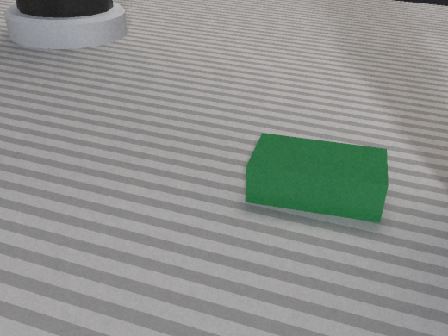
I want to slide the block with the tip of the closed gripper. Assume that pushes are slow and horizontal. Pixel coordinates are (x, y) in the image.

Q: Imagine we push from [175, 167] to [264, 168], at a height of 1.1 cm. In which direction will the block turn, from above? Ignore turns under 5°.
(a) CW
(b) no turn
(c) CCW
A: b
